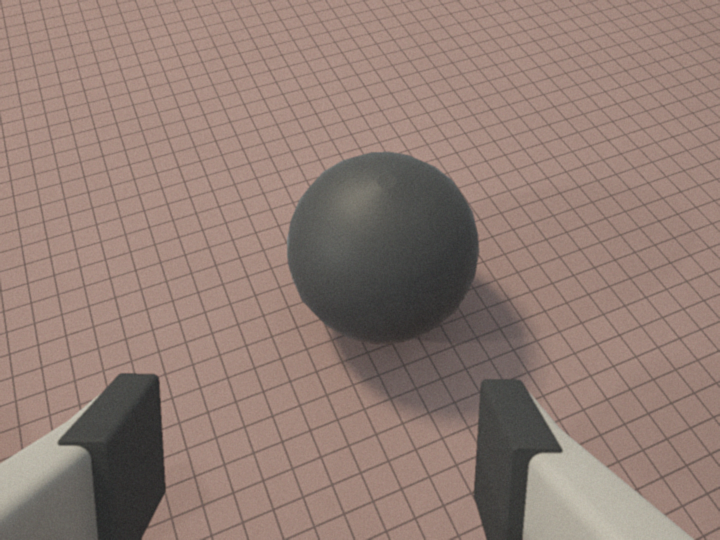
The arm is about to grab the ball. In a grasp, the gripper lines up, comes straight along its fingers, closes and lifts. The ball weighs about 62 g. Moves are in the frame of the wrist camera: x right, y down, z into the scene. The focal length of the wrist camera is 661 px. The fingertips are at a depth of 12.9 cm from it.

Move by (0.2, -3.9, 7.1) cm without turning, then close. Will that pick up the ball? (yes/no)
no

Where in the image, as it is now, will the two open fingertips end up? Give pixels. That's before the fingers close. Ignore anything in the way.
(239, 246) and (441, 249)
